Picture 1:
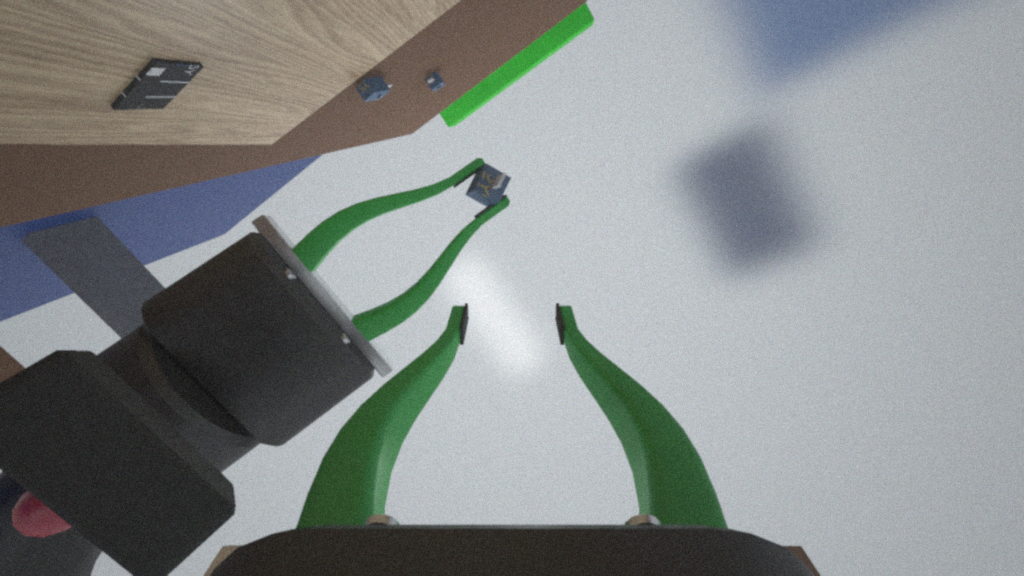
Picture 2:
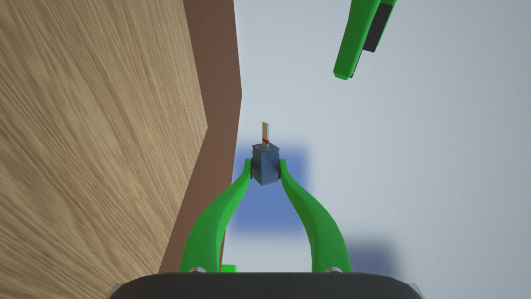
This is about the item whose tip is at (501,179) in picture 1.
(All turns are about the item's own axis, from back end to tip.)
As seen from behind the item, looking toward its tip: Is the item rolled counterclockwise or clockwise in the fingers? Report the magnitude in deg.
Clockwise, 28°
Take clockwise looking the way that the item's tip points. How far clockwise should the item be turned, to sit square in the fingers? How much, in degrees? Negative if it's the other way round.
-28
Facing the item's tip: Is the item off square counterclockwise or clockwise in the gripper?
Counterclockwise
